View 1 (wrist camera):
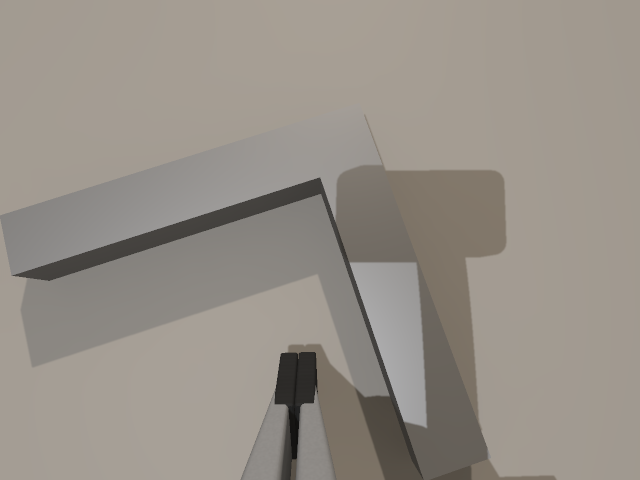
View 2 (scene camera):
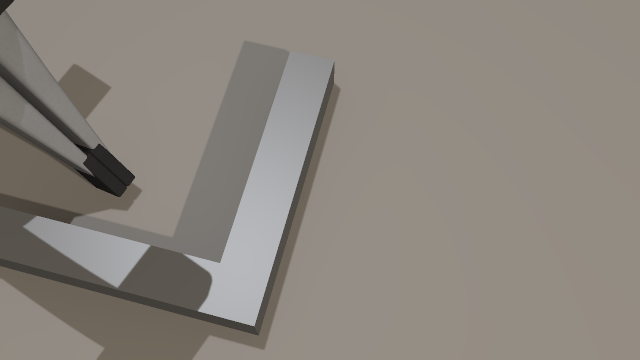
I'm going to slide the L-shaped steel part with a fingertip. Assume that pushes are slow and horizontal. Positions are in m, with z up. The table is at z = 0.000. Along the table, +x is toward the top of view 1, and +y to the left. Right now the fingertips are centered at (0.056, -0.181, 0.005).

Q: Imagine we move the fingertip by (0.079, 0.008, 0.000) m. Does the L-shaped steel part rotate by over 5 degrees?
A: No

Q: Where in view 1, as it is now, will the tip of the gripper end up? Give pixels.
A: (278, 154)

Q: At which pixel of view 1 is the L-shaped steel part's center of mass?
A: (282, 243)

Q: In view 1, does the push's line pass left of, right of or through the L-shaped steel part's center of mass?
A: Through it
